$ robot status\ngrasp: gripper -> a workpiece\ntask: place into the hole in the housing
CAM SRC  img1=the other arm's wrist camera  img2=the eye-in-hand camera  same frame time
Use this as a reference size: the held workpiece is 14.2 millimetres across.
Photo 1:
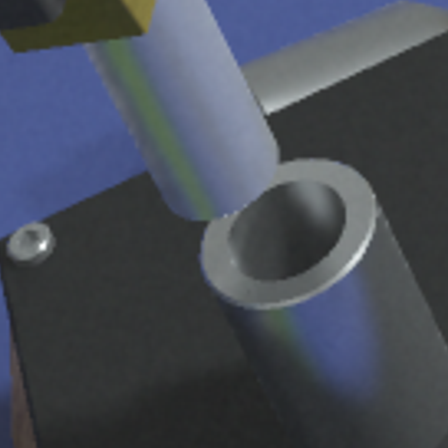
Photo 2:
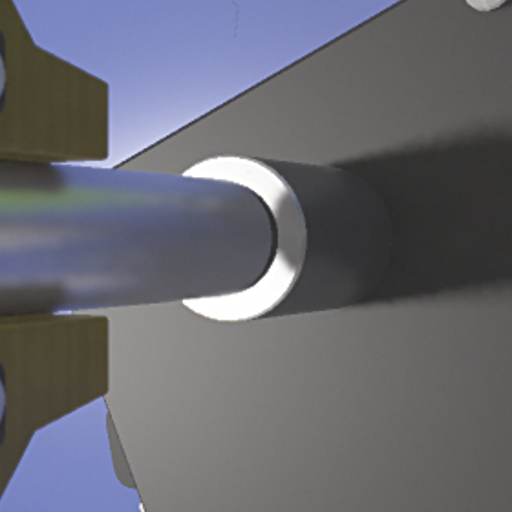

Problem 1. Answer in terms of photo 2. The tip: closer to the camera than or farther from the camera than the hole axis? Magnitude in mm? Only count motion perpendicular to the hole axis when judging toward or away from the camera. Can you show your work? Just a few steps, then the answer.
Photo 2: tip at (219, 238), hole at (225, 238)
Photo 1: tip at (223, 176), hole at (286, 229)
Let g be the gap along the axis, d the offset away from photo 2's camera, and s the offset downward in photo 2
s ≈ -0.1 mm
In photo 2 it looks 0.7 mm out along the axis: 0.46 g + 0.89 d = 0.7
In photo 1 it looks 8.4 mm out along the axis: 0.73 g - 0.34 d + 0.59 s = 8.4
Solving: g = 9.6 mm, d = -4.2 mm
Answer: Closer, 4.2 mm
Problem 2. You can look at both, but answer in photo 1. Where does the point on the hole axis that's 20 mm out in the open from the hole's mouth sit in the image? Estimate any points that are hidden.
(224, 108)
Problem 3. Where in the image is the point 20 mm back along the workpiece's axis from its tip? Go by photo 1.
(159, 52)
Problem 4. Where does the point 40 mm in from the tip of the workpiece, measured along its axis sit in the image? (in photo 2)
(14, 238)
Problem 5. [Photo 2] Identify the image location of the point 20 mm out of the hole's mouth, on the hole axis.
(144, 238)
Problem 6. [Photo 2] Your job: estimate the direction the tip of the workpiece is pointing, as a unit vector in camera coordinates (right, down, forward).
[0.61, 0.00, 0.79]
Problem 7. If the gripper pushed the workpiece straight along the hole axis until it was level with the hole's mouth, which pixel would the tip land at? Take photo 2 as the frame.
(255, 238)
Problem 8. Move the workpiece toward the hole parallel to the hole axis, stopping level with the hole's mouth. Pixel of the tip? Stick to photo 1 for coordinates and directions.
(252, 234)
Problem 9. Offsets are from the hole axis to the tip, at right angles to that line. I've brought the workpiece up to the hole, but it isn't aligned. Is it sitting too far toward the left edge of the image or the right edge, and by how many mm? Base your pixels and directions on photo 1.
The left edge, 3.7 mm
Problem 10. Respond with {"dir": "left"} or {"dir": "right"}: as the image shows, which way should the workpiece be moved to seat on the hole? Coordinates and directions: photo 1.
{"dir": "right"}
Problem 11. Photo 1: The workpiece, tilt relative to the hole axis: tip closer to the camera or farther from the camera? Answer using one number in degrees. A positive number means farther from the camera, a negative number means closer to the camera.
0
